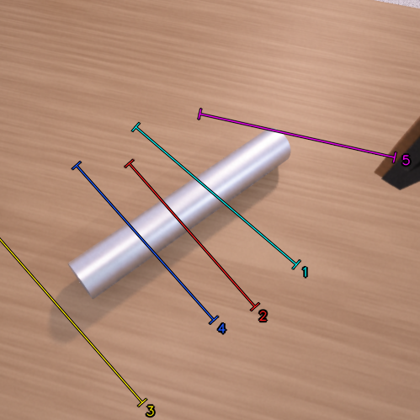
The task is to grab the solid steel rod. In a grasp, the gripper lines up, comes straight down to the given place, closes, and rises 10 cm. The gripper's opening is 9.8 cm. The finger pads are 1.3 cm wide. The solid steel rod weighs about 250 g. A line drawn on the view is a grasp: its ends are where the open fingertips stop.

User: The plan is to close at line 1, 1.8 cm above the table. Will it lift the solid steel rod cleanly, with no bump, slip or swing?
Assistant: No.
